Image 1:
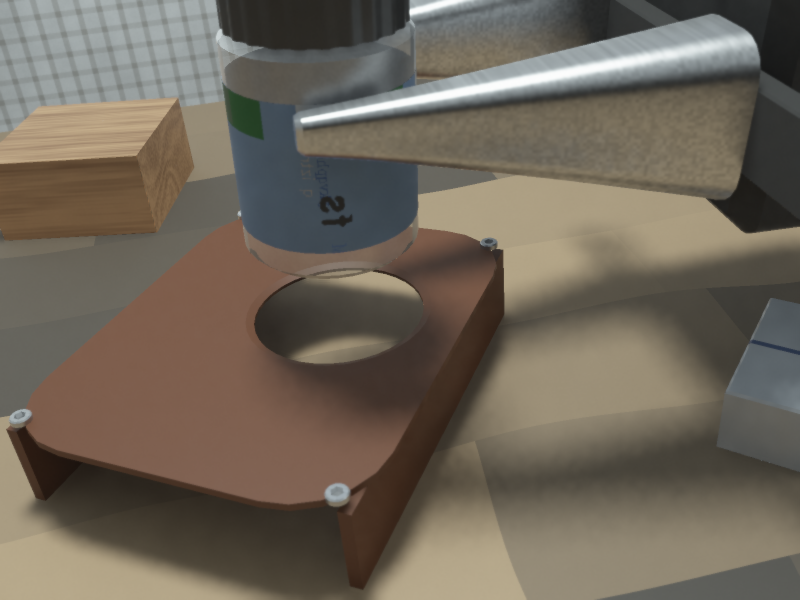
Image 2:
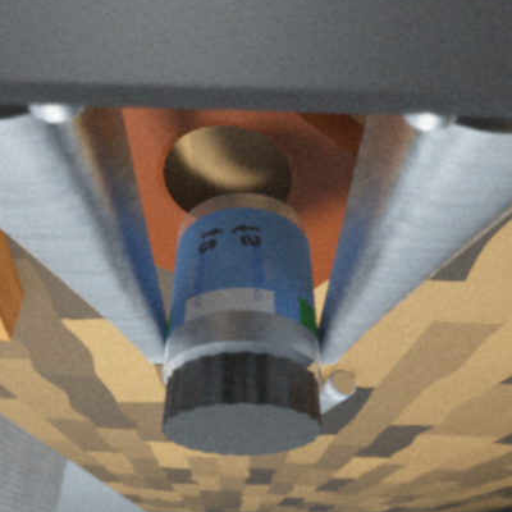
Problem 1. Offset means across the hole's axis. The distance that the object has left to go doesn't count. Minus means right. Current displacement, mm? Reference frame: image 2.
-6.2 mm
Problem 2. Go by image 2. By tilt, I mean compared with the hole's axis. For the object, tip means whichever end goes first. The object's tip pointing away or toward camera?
away
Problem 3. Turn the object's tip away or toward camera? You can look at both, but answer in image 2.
toward
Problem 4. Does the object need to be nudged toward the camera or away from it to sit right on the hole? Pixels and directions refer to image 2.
Away from it
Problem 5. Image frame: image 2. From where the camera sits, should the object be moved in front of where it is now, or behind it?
behind
